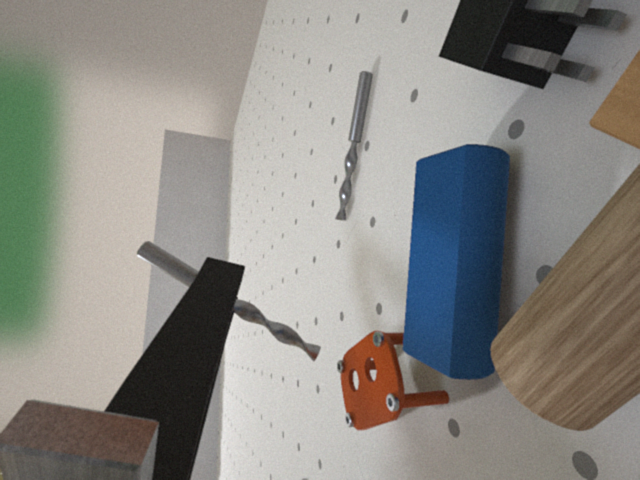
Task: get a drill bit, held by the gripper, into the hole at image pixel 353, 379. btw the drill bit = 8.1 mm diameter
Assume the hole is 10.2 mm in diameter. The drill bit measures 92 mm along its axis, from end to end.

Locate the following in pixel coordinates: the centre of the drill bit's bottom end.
x=317, y=354
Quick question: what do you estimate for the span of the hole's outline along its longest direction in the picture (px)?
24 px
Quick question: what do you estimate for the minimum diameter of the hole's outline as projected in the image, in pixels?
9 px
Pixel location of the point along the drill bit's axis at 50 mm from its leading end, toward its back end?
x=225, y=298
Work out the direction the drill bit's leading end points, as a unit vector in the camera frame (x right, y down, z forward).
[0.83, 0.54, 0.13]
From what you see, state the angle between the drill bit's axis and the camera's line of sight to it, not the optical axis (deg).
74°
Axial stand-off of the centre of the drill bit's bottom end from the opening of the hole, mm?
15.3 mm
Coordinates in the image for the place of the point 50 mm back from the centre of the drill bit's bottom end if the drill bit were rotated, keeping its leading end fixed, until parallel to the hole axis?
x=205, y=358
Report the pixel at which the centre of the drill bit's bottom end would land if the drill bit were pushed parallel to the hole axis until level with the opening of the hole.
x=347, y=352
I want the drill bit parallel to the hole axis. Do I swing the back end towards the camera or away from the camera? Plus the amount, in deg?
0°
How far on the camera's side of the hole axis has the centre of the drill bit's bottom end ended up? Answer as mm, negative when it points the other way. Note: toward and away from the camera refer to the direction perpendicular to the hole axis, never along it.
-4.7
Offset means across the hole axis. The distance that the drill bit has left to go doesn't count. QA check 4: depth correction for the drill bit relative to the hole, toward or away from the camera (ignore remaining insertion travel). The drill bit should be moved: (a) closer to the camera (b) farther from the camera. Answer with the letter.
a
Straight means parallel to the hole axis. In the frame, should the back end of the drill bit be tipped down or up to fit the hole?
down
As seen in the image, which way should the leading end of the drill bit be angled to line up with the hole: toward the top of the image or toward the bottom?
top
